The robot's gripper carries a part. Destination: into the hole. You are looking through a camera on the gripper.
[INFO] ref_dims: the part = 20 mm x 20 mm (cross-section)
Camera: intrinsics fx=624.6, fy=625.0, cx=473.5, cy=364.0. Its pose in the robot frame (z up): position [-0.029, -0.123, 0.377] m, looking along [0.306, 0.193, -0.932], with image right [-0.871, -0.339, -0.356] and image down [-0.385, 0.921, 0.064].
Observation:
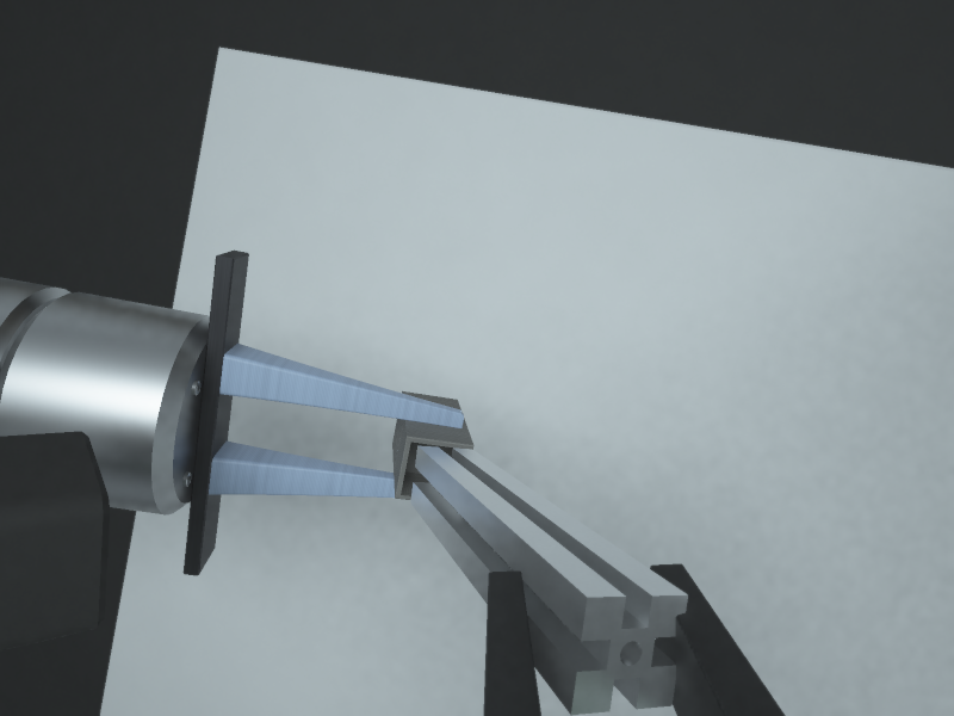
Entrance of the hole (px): [434, 472]
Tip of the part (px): [441, 475]
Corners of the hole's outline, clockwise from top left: [410, 442], [468, 449], [456, 501], [400, 495]
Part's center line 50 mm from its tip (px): [491, 522]
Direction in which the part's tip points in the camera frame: [-0.32, -0.09, 0.94]
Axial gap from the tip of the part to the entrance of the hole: 7.7 mm
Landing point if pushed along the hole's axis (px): [439, 466]
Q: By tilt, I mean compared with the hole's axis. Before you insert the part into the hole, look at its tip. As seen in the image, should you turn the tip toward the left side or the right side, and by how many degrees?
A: The right side, 12 degrees
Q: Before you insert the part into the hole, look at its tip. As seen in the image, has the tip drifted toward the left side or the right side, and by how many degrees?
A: The left side, 12 degrees
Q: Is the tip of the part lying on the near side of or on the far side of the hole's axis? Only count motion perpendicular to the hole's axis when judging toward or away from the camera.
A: Near side
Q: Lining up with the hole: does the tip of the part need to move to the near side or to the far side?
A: Far side
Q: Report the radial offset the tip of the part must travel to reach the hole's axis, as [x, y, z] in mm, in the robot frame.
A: [1.0, 2.9, 0.5]
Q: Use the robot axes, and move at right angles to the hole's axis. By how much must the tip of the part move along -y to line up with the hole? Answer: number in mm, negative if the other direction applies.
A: -2.9
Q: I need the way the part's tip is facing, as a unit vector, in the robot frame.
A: [0.60, 0.21, -0.77]
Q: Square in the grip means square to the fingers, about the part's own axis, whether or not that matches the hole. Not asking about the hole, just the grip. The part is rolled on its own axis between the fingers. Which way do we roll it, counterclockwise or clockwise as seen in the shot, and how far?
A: Counterclockwise, 10°
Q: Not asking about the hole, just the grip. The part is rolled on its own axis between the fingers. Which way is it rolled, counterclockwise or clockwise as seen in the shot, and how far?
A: Clockwise, 10°
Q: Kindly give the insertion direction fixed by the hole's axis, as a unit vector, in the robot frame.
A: [0.52, -0.02, -0.85]
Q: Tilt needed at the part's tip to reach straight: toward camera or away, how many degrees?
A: Toward, 9°
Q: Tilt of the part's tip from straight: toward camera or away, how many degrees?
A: Away, 9°
